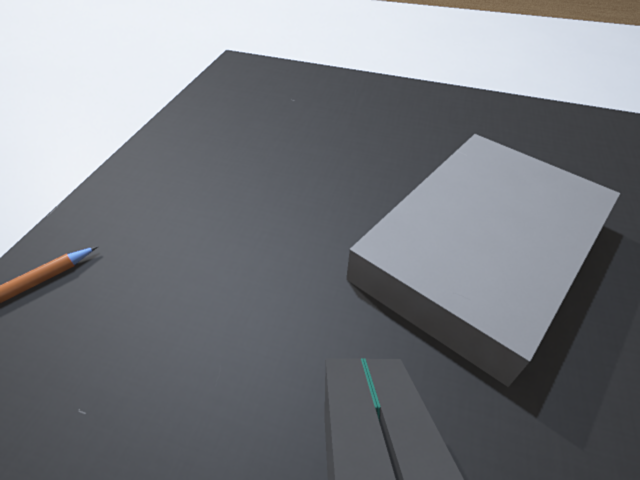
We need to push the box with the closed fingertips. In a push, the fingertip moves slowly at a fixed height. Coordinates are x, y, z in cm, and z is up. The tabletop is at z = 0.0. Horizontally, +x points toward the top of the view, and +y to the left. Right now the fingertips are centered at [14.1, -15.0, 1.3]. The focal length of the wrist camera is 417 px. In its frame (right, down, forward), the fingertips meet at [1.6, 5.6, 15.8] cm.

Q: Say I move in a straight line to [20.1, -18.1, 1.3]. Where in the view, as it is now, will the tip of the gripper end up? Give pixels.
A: [418, 266]

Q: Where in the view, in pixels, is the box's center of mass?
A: [488, 234]

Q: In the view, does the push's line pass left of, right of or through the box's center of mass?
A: Left of it

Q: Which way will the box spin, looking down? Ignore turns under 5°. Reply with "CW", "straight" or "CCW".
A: CW
